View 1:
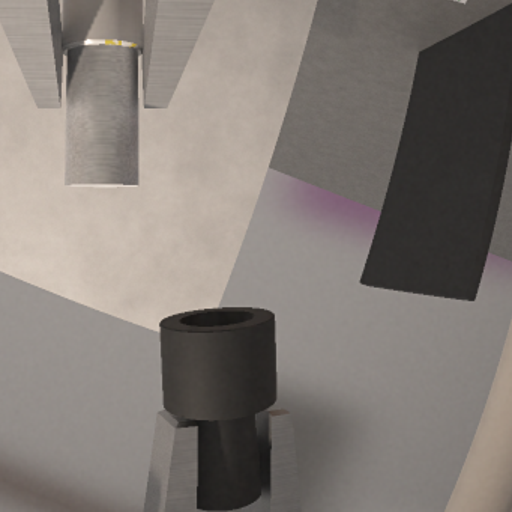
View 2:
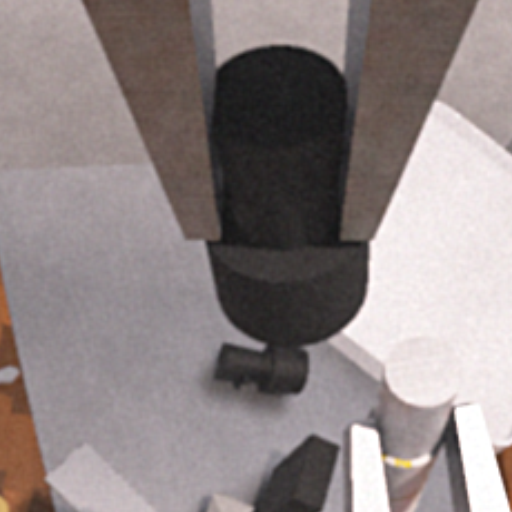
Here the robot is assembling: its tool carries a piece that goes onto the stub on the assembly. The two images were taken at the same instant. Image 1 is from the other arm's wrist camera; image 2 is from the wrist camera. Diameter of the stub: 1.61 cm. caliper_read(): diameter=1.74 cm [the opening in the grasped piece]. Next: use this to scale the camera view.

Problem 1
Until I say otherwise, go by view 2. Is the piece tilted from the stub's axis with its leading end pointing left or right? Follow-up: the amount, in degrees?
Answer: right, 3.6°

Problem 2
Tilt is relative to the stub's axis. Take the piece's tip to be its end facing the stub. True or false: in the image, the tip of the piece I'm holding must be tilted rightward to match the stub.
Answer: False
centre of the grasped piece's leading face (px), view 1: (217, 318)
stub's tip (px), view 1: (101, 185)
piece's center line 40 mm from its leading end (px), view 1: (221, 472)
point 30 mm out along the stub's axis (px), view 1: (100, 322)
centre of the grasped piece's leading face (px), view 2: (292, 281)
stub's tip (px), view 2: (424, 370)
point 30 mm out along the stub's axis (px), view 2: (447, 291)
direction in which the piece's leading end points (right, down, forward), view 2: [0.09, 0.65, 0.75]
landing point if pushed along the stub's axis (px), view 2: (289, 363)
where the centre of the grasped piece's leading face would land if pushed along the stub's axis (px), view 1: (217, 185)

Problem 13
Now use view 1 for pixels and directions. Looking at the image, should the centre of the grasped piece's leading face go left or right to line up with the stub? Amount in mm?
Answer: left, 26 mm
